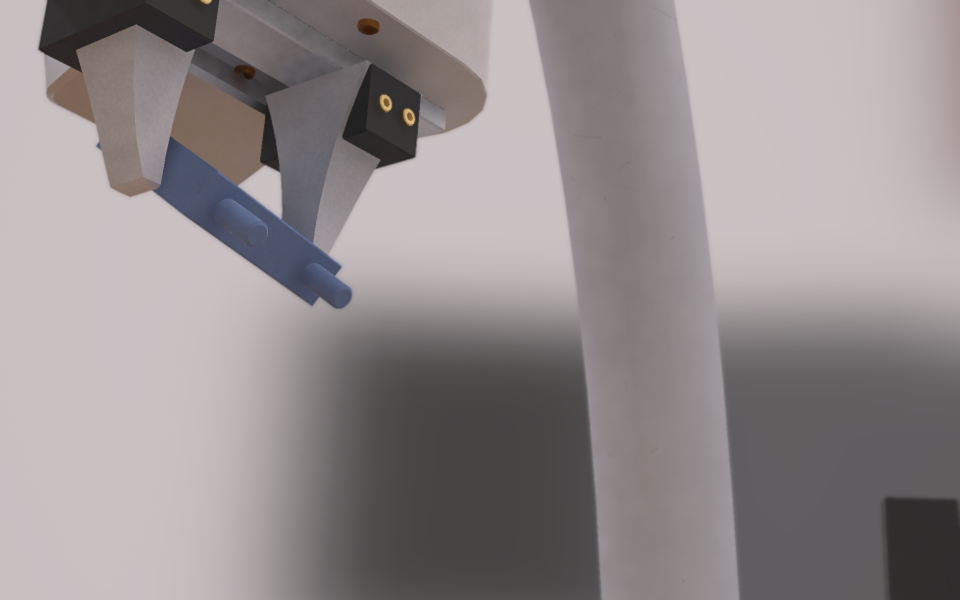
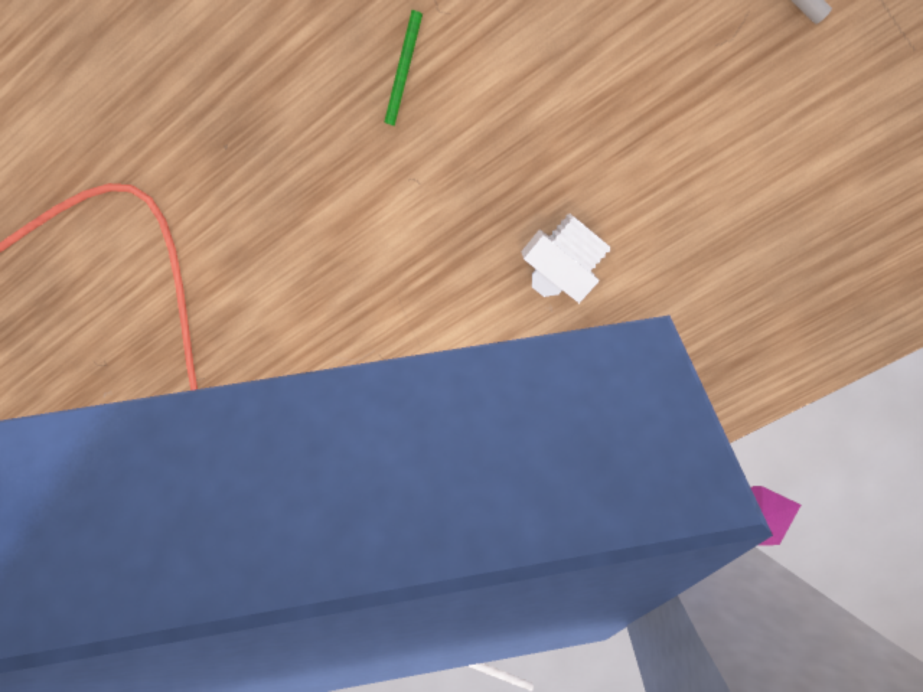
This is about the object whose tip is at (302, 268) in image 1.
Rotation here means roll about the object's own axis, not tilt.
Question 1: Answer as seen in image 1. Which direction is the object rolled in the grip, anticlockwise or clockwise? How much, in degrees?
Clockwise, 10°
